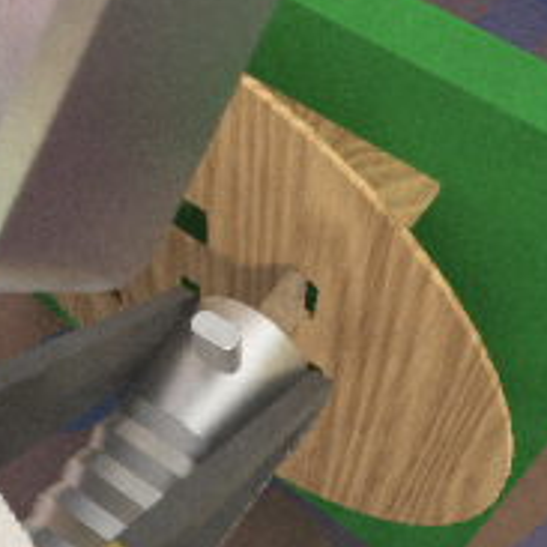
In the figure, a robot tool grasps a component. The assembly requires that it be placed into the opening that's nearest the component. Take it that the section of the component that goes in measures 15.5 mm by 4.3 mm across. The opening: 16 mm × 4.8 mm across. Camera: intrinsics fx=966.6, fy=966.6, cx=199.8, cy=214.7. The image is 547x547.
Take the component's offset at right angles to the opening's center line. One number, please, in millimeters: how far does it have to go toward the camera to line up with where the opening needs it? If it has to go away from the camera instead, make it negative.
-5.1 mm

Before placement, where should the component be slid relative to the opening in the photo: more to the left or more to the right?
It should be slid more to the right.

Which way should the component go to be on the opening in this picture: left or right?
right

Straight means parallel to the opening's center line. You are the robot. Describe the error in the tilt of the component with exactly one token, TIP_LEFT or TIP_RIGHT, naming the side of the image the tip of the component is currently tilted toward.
TIP_LEFT

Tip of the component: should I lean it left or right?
Right.
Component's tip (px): x=296, y=290
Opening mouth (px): x=306, y=299
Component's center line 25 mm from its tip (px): x=227, y=382
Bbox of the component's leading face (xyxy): [287, 270, 306, 310]
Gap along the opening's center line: 2.3 mm
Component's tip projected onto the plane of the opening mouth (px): x=303, y=283
